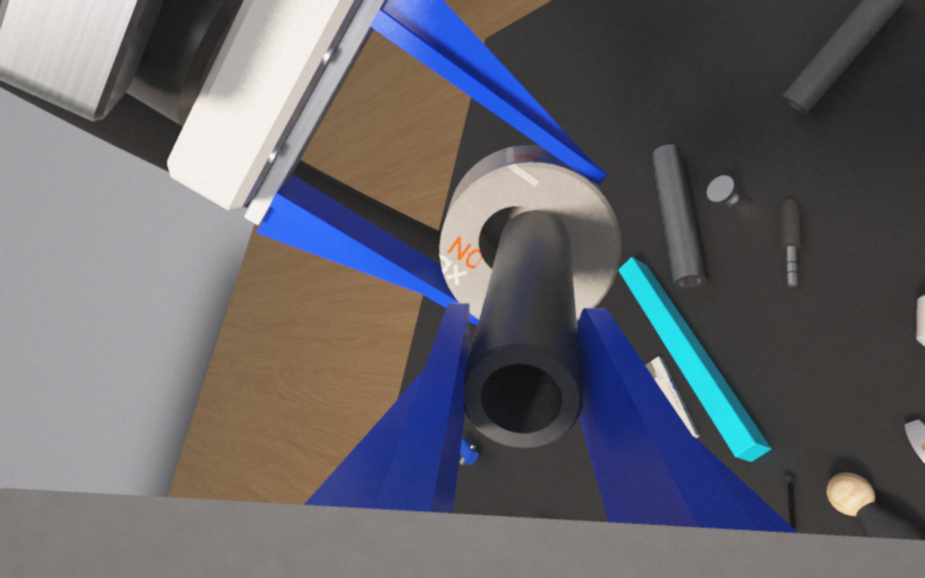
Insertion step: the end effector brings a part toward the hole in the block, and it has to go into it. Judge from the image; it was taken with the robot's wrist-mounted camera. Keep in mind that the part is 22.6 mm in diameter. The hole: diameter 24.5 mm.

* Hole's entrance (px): (515, 242)
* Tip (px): (534, 243)
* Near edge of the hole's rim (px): (511, 206)
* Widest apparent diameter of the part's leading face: 70 px
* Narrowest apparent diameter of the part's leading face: 66 px
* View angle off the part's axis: 18 degrees
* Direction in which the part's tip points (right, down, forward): [0.14, -0.38, 0.92]
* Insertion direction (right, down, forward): [0.06, -0.38, 0.92]
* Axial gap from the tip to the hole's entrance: 0.0010 m
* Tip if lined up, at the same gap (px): (515, 243)
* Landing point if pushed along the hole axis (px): (534, 242)
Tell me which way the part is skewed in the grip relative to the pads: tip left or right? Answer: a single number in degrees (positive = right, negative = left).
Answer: 4
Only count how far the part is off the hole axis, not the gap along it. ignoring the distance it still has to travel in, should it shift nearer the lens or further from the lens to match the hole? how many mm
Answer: nearer the lens, 0.9 mm
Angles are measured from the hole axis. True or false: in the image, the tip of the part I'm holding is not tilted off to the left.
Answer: True
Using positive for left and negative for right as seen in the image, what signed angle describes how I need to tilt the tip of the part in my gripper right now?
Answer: 4°
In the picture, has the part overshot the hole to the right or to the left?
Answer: It has overshot to the right.
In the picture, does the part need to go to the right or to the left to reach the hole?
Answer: It needs to go to the left.
